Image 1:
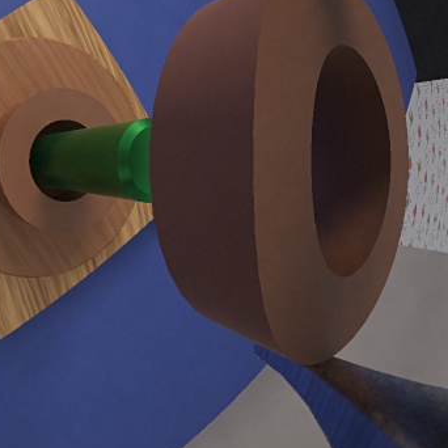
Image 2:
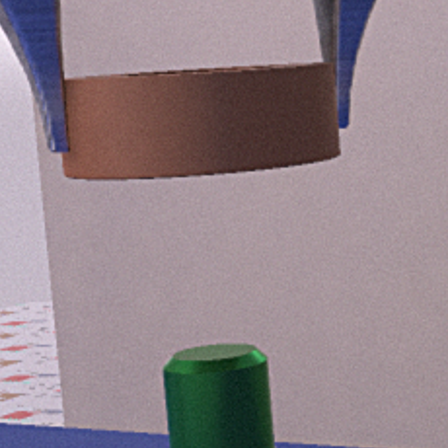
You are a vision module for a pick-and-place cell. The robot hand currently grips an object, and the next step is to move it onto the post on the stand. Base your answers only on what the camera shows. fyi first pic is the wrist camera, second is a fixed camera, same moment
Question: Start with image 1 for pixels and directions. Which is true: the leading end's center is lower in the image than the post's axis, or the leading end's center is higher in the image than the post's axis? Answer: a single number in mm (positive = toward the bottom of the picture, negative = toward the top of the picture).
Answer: 0.2

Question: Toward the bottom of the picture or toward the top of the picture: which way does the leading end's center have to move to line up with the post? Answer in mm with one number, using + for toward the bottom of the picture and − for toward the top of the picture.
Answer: -0.2

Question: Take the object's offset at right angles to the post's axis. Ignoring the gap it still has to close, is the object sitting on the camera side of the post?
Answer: Yes

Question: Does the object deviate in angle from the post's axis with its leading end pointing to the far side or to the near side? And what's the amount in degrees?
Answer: 0 deg

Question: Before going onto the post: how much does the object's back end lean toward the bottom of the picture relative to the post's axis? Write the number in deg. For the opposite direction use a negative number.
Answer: 0
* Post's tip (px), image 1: [155, 160]
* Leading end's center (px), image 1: [266, 161]
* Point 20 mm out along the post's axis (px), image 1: [214, 160]
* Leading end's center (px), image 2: [205, 164]
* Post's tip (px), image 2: [214, 351]
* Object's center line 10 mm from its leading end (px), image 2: [200, 110]
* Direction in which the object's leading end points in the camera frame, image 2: [0.06, 0.99, 0.12]
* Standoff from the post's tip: 35.8 mm
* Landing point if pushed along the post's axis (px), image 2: [221, 354]
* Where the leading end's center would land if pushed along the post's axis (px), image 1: [143, 161]

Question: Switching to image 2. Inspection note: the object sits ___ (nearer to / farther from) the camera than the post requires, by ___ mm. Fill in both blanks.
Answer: Nearer to, 3.2 mm

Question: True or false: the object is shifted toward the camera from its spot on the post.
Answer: True

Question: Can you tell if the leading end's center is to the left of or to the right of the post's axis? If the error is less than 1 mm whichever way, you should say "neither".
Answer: Right
